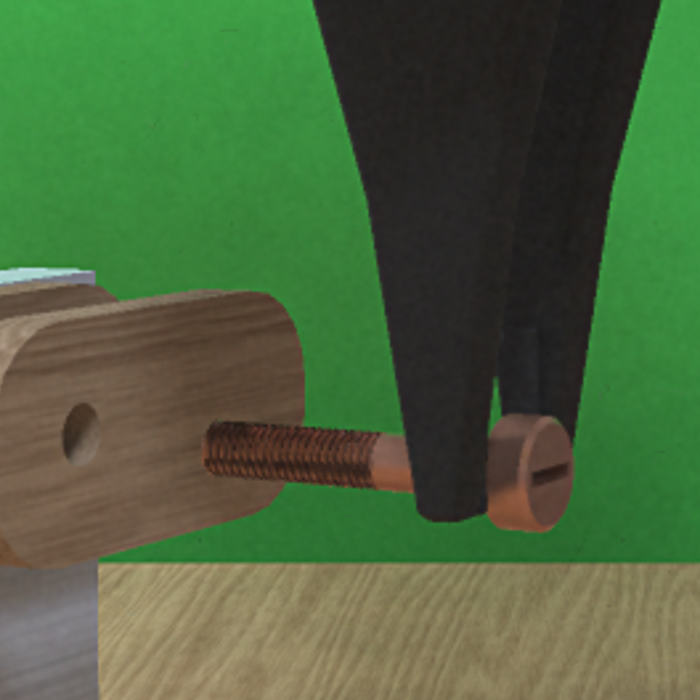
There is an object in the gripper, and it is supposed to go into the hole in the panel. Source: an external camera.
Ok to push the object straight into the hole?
Yes. It's lined up and straight, so push it straight in.

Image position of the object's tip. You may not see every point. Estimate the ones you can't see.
[215, 447]

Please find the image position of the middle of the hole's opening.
[81, 434]

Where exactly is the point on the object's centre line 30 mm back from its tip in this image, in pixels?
[464, 467]

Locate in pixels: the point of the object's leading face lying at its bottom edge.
[213, 475]

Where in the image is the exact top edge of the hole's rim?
[84, 403]

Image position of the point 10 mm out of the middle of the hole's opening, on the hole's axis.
[158, 440]

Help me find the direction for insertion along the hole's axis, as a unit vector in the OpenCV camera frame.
[-0.89, 0.01, 0.46]

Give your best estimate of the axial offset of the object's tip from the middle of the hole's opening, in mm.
17.3 mm

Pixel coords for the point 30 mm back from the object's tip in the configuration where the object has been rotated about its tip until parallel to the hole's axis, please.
[465, 466]

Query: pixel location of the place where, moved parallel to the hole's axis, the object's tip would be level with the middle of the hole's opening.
[81, 438]

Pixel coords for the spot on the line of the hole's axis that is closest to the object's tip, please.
[215, 444]

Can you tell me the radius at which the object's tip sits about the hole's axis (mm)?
0.4 mm

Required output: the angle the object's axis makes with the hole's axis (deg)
0°
